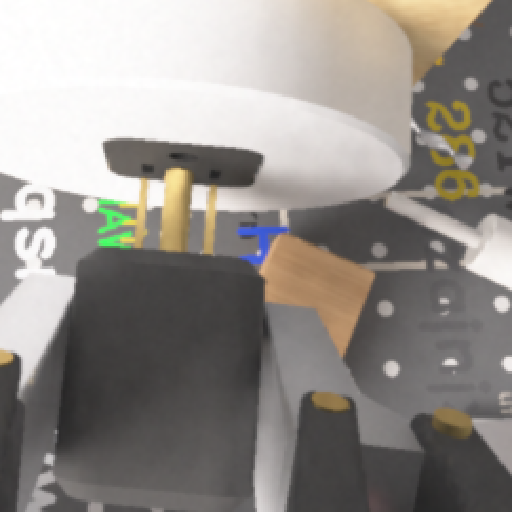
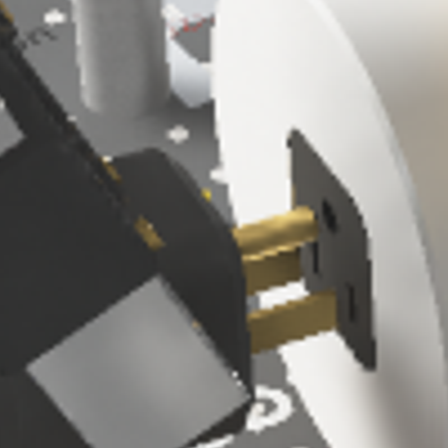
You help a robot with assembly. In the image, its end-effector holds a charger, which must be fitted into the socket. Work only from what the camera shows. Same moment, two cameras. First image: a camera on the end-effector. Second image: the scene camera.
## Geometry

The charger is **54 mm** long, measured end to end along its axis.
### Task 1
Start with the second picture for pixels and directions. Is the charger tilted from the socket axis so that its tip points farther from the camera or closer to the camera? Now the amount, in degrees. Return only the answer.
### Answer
0°
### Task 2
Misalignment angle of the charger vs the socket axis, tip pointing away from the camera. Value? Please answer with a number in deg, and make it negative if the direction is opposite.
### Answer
0
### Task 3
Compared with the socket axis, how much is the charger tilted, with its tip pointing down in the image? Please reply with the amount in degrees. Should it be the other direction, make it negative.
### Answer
0
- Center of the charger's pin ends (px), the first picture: (179,177)
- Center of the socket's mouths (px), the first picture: (182,165)
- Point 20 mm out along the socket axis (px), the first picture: (171,274)
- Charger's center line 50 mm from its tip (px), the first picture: (153,467)
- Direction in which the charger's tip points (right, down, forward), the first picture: [0.09, -0.96, 0.25]
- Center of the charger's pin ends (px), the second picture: (316,255)
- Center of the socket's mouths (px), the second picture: (331,251)
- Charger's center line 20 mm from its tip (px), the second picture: (185,294)
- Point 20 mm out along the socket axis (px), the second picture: (201,290)
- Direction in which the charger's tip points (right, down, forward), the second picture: [0.87, -0.31, 0.39]
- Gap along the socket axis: 2.3 mm
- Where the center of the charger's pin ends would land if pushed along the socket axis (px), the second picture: (331,250)
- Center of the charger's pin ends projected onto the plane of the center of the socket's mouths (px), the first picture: (180,165)
